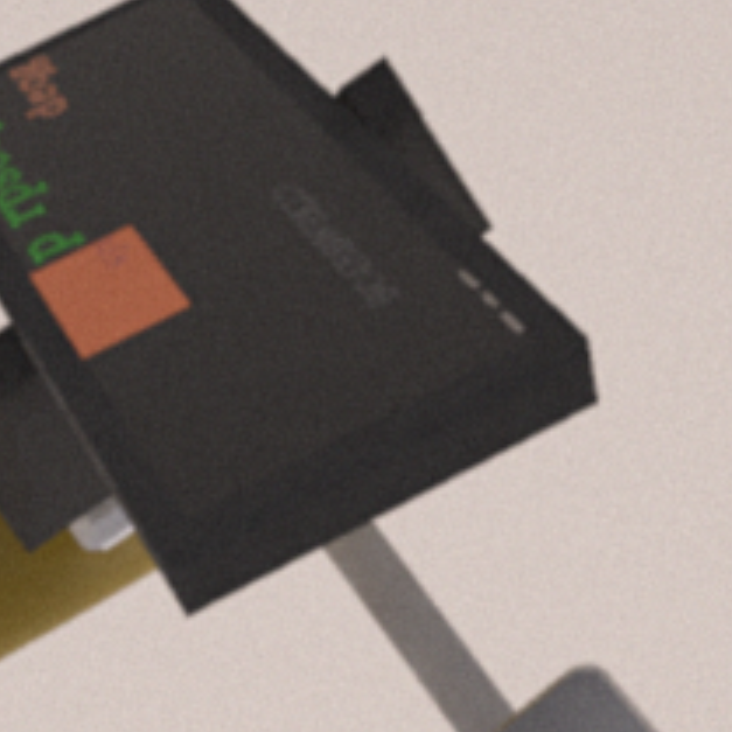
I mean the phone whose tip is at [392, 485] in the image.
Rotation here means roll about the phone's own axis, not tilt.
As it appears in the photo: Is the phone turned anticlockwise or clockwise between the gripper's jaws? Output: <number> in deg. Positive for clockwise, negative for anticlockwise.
10

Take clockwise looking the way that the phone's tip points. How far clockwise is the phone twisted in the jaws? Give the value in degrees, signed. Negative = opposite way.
-10

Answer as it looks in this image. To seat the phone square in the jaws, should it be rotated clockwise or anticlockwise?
anticlockwise

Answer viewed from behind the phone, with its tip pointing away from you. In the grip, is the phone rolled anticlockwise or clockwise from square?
anticlockwise
